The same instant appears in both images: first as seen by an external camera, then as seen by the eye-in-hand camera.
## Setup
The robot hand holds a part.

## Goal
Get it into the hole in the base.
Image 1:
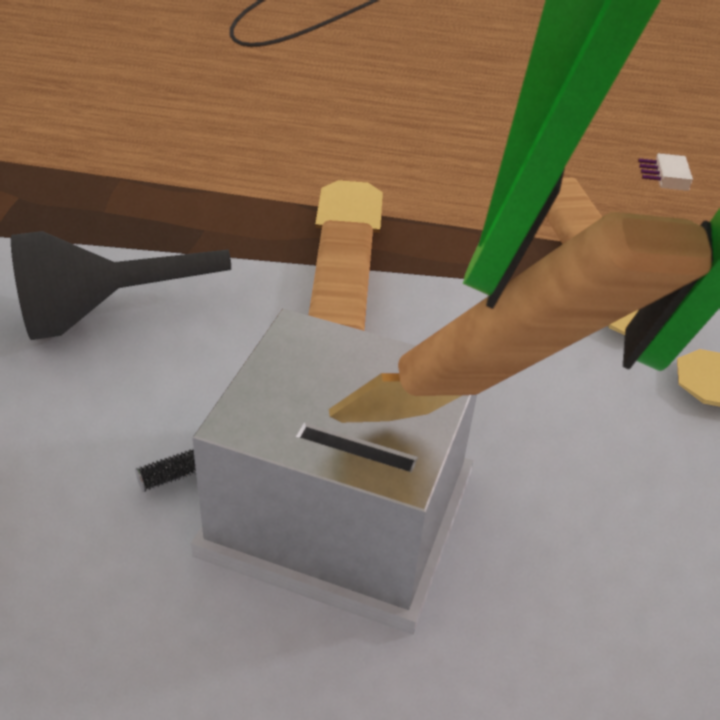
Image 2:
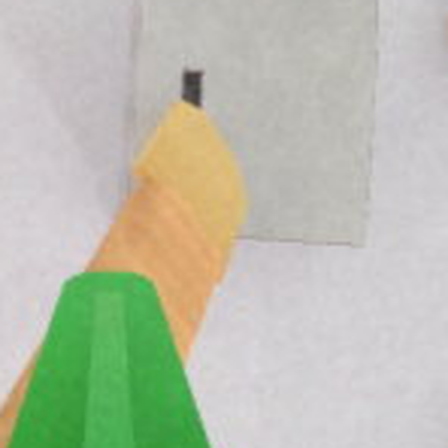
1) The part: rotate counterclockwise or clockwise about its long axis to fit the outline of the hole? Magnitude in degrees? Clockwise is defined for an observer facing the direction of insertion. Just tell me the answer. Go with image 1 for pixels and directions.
35° clockwise

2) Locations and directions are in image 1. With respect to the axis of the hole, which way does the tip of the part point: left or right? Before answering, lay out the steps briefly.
Tip at (365, 420)
50 mm back along its center line: (471, 356)
If it were straight, that would be at (379, 256)
The difference has a component of 97.4 px right
At about 4.86 px/mm, that's 97.4 / 4.86 = 20.0 mm
Its rear end leans asin(20.0 / 50) = 24° that way, so its tip points left
=> left

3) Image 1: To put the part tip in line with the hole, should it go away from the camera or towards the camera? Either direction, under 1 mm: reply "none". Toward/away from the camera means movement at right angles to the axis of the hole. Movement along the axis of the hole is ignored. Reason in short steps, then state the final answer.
Tip at (365, 420), hole at (356, 446)
Gap along the axis ≈ 3.2 mm
Pushed straight in, it lands at (364, 429)
Its miss has a component of 18.2 px away from the camera
Scale that way ≈ 2.97 px/mm
Offset = 18.2 / 2.97 = 6.1 mm
=> towards

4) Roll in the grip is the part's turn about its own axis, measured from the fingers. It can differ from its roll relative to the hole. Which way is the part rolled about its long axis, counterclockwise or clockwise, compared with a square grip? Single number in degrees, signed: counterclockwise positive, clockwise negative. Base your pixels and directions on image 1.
+32

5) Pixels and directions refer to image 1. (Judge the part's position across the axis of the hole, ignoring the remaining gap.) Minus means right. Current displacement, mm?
-1.6 mm

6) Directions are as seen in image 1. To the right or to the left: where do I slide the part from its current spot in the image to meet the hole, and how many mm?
To the left, 1.6 mm

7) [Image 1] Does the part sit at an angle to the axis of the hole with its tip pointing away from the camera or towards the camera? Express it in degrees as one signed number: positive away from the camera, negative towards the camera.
+25

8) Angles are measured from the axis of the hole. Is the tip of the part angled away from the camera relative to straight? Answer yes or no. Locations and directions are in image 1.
yes

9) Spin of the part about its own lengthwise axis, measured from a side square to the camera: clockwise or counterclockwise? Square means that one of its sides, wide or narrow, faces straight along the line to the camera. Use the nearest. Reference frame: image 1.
clockwise
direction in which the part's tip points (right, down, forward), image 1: [-0.42, 0.31, 0.85]
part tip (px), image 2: (219, 137)
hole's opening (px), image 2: (188, 136)
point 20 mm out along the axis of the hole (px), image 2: (196, 131)
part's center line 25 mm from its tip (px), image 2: (192, 194)
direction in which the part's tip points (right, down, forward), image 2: [0.32, -0.48, 0.82]
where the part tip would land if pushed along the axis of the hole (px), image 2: (217, 138)

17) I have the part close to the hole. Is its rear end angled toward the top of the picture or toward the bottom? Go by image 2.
Bottom

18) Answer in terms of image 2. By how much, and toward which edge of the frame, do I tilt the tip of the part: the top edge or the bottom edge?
28° toward the bottom edge
